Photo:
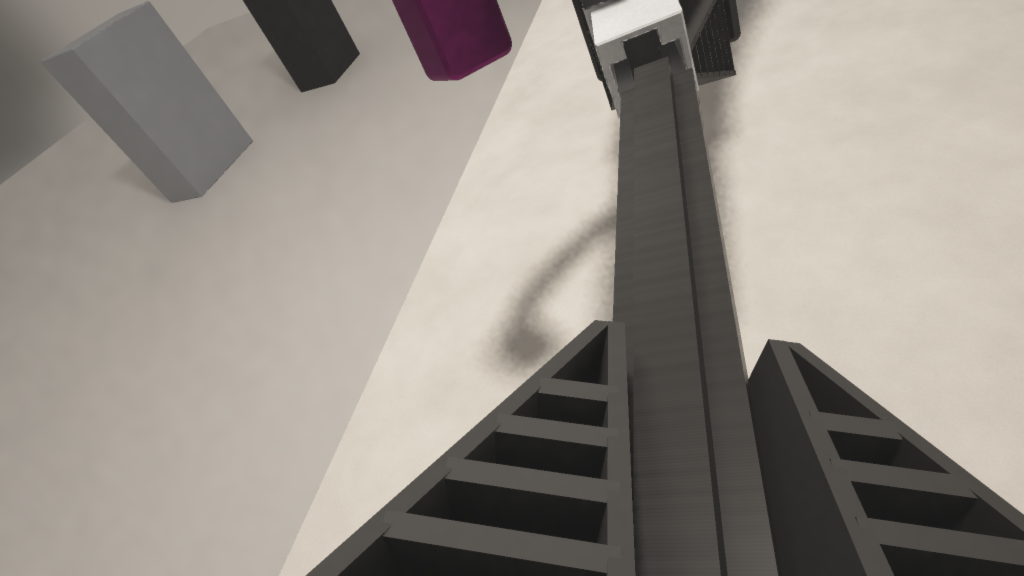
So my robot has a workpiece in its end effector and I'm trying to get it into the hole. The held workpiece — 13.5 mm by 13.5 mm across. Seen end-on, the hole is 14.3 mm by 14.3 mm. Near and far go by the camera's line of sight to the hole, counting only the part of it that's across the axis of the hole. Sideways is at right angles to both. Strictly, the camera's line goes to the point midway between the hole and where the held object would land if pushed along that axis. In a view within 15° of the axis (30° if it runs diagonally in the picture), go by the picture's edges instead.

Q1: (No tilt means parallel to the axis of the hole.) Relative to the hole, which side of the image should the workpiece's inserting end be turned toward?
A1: Left
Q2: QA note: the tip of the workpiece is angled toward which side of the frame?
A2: Right
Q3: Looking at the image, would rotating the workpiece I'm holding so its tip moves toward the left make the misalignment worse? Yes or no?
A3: No
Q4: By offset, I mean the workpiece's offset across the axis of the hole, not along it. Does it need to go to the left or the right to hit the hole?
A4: left
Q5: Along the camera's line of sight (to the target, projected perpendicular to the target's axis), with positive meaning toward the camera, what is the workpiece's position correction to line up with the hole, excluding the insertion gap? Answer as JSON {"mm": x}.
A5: {"mm": 1.0}
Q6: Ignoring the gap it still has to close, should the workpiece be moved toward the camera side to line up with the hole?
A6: Yes
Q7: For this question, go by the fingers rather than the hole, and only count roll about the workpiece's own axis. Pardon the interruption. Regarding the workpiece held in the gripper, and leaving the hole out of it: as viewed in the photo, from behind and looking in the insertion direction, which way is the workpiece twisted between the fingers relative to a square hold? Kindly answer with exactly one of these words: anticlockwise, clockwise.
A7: anticlockwise
